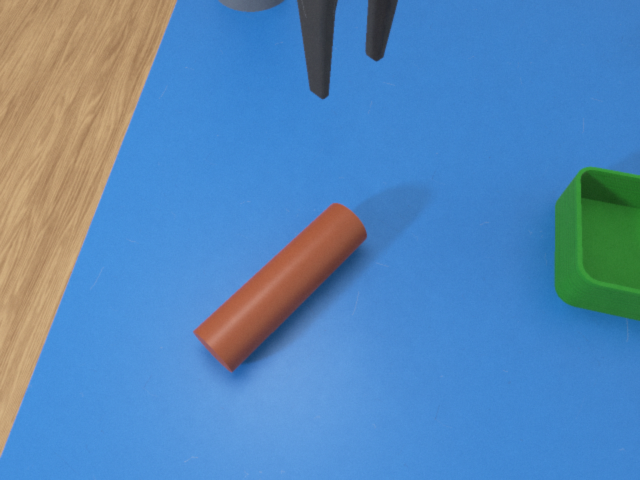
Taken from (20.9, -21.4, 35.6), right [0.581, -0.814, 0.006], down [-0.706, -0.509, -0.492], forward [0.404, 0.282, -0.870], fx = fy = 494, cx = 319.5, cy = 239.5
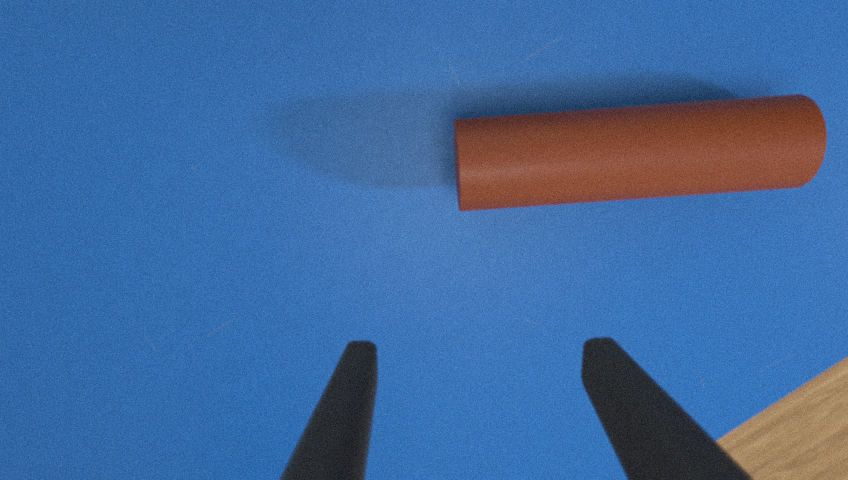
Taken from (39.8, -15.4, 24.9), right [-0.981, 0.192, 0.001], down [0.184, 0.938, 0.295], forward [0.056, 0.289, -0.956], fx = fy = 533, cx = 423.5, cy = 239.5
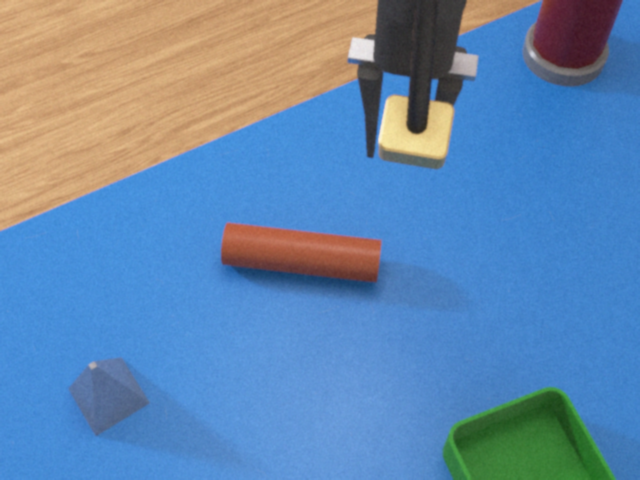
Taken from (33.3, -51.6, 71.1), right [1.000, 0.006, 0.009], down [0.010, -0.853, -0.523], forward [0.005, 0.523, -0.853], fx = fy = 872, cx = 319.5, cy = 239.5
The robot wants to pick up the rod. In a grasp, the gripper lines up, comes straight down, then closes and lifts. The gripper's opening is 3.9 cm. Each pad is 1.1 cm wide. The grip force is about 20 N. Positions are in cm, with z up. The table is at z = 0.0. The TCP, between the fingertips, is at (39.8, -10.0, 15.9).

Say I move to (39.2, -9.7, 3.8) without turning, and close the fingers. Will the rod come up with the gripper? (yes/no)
no
